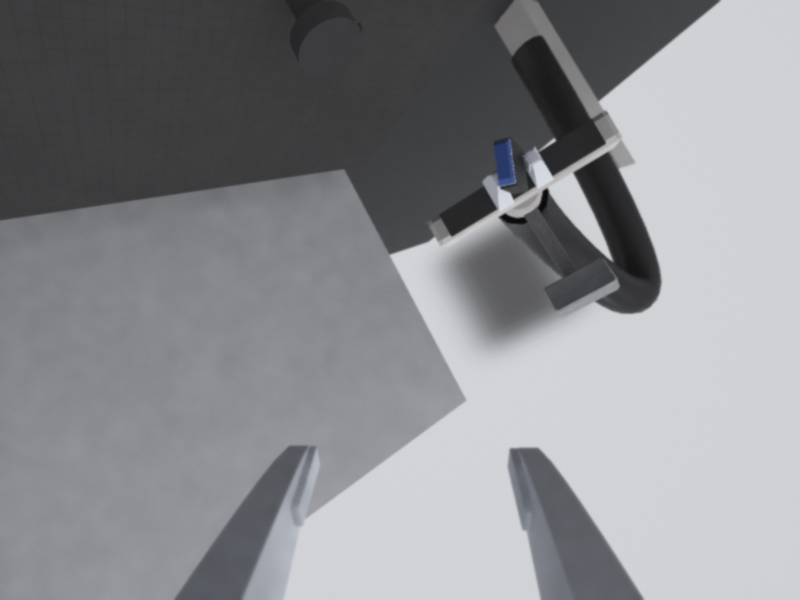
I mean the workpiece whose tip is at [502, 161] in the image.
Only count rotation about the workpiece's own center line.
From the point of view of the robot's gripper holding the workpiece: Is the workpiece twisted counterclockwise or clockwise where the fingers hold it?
counterclockwise

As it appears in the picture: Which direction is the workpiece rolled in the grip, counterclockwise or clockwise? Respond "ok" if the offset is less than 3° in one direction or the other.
clockwise
